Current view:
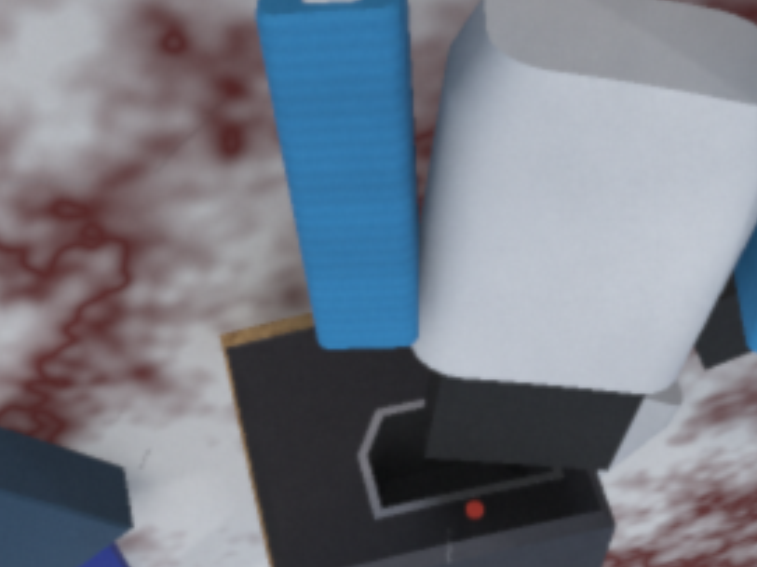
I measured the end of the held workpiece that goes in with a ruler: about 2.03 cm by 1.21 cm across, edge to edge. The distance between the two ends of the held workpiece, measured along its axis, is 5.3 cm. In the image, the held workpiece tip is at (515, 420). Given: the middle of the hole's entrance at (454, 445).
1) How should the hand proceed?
Swing the held workpiece's rear end 7 degrees left and 4 degrees toward the camera, pivoting on its leading end. Twist it 14 degrees counterclockwise, as seen from its rear end. Move the held workpiece 6.7 mm left and 0.6 mm away from the camera. Then guide it straight in.

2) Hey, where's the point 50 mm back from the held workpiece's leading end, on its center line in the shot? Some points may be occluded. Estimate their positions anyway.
(633, 62)

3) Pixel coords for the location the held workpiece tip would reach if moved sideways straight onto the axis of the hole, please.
(455, 411)

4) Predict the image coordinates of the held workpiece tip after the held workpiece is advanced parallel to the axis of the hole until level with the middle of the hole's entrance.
(510, 454)
